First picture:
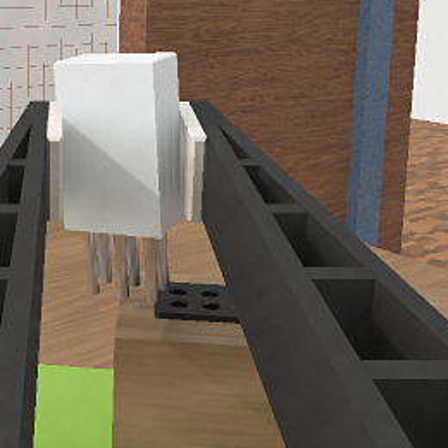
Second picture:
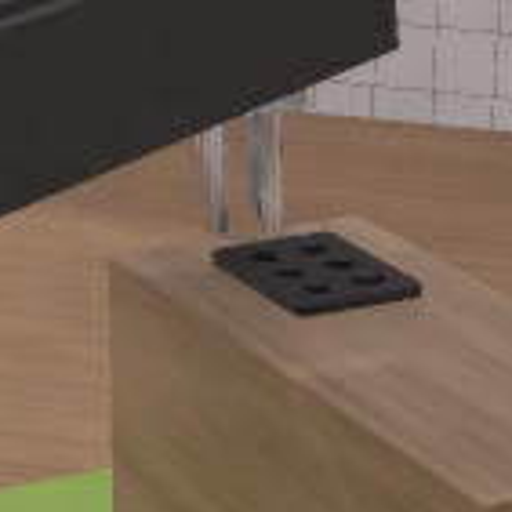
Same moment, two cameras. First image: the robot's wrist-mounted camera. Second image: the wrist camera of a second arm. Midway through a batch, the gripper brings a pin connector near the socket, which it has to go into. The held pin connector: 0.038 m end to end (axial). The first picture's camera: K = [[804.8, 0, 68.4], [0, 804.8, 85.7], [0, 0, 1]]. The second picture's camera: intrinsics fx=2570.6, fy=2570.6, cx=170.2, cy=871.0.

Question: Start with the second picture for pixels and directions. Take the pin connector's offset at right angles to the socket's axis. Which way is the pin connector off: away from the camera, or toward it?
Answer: away
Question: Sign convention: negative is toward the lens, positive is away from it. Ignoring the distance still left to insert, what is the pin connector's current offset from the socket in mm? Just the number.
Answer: 11.0
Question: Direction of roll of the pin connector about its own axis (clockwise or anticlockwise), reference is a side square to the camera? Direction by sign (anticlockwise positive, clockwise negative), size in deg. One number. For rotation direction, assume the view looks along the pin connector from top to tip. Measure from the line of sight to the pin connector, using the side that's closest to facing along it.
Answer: 8
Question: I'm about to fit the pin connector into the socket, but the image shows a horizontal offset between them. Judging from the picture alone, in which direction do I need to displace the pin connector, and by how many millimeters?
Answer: Right, 7.3 mm.
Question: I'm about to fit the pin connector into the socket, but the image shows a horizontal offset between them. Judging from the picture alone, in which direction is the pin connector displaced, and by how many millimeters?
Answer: Left, 7.3 mm.
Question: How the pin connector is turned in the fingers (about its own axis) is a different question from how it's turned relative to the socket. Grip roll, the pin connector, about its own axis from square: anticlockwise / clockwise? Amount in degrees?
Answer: Clockwise, 26 degrees
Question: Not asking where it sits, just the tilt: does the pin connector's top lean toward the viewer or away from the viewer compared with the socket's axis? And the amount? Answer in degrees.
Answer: Away, 4 degrees
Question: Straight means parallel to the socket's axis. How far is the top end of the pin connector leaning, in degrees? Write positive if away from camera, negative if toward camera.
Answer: +4°
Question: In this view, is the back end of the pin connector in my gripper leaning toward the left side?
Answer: Yes
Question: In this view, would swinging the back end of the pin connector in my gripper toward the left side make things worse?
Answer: Yes
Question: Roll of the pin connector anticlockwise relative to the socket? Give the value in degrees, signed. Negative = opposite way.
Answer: -19
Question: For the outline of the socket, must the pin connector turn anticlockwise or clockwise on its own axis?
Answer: Anticlockwise
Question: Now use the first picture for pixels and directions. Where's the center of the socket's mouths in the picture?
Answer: (210,299)
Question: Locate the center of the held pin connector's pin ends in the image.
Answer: (128,290)
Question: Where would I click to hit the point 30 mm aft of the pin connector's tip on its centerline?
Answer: (118,108)
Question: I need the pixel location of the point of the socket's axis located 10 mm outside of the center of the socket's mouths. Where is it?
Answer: (212,239)
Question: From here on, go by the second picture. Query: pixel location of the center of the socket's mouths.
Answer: (315,267)
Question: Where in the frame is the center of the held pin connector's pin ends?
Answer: (237,217)
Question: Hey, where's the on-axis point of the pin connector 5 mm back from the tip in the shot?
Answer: (235,164)
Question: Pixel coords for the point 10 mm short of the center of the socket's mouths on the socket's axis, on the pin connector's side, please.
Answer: (317,158)
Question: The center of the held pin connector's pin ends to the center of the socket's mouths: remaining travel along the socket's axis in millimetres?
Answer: 1.2 mm
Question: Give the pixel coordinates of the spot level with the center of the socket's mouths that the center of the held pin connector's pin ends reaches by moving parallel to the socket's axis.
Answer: (237,229)
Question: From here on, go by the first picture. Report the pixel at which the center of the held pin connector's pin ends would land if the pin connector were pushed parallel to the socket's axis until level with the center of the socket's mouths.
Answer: (128,296)
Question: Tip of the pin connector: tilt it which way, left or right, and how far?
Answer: 5° to the left
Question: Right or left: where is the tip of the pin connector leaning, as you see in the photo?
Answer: right
